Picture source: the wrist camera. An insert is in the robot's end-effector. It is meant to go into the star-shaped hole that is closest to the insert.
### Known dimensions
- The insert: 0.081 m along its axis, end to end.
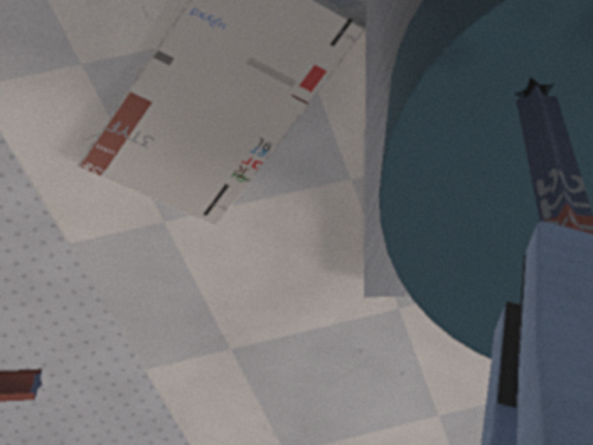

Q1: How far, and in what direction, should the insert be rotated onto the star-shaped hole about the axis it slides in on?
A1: 12 degrees counterclockwise
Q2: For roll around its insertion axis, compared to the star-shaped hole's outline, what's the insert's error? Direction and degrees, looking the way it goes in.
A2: Clockwise 12°
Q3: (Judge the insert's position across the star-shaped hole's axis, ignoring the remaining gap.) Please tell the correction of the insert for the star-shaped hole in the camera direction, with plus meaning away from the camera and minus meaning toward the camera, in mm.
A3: +2.9 mm
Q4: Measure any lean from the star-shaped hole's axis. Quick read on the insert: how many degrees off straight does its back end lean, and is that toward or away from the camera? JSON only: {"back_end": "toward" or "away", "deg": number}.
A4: {"back_end": "toward", "deg": 5}
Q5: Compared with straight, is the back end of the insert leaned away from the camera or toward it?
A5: Toward the camera
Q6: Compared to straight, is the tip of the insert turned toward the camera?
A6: No
